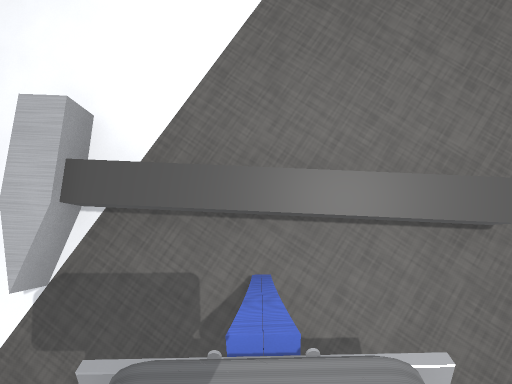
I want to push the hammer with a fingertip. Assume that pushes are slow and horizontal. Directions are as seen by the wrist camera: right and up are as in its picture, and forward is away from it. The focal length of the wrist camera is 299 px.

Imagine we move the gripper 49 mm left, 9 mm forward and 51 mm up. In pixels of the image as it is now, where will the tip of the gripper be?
[178, 186]

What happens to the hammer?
It slides, and turns counterclockwise by about 10° (seen from above).
